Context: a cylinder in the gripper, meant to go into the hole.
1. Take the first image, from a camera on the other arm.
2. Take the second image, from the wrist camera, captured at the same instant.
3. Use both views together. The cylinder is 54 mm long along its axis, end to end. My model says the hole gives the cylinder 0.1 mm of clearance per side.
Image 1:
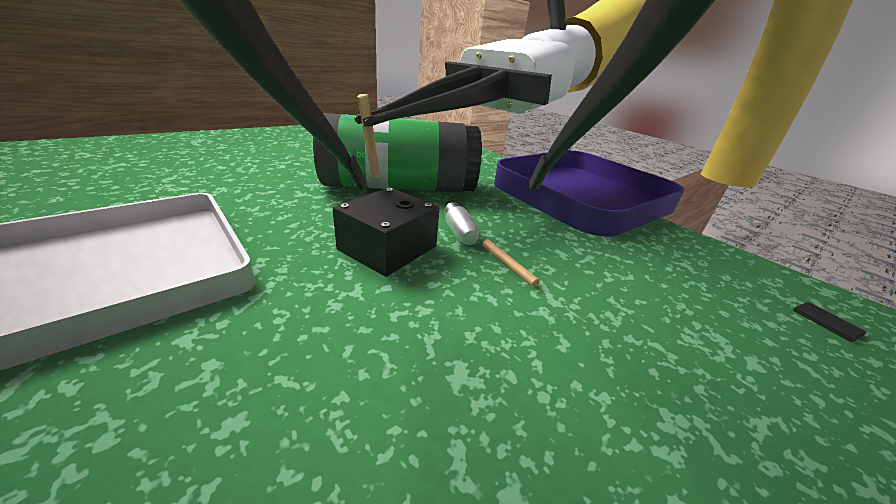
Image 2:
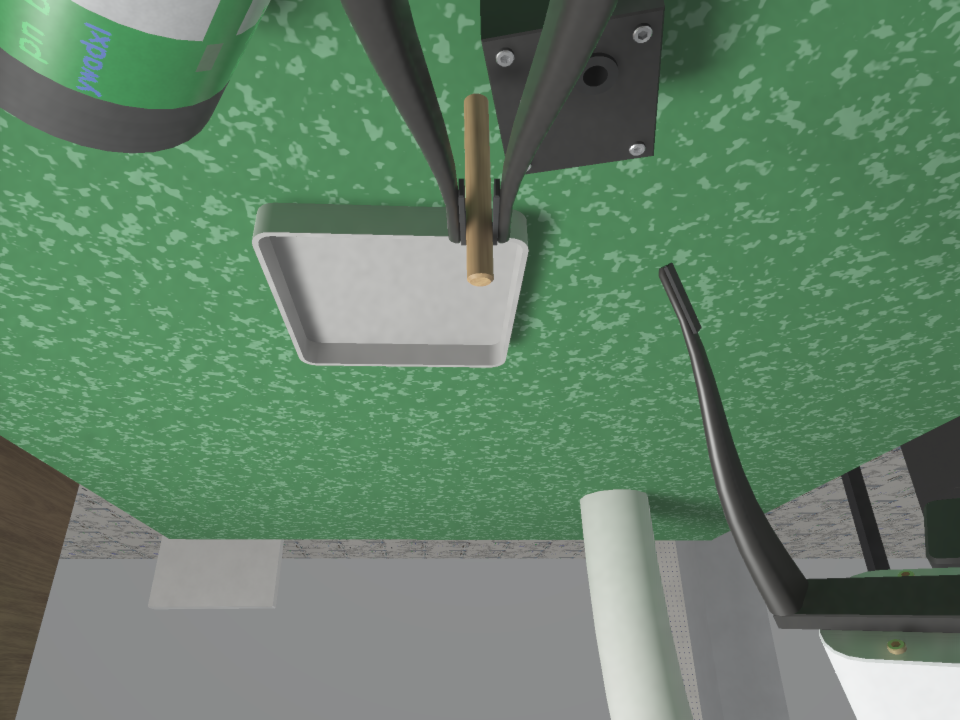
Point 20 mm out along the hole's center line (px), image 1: [405, 173]
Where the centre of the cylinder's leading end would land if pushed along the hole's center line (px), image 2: [475, 79]
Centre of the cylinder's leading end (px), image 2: [476, 100]
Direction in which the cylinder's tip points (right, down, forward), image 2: [-0.02, -0.95, 0.31]
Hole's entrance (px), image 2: [595, 76]
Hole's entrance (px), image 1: [404, 202]
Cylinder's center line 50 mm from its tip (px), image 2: [480, 267]
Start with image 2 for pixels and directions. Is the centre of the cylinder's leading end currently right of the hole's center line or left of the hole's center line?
Left
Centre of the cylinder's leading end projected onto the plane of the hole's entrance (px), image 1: [376, 187]
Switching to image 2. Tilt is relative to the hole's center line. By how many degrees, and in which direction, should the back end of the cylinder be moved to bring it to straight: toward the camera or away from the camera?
9°, toward the camera
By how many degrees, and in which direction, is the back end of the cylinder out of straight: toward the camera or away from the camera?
9°, away from the camera
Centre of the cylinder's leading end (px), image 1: [375, 176]
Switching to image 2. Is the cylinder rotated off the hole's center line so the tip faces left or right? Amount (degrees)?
Right, 1°
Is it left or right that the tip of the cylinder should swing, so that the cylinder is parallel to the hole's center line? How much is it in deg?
Left, 1°
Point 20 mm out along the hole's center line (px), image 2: [603, 129]
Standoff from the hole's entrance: 8 mm
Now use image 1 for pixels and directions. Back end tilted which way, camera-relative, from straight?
Toward the camera.
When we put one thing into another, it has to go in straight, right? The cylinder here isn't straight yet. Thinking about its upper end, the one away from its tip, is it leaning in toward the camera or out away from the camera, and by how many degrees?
In toward the camera, 5 degrees.
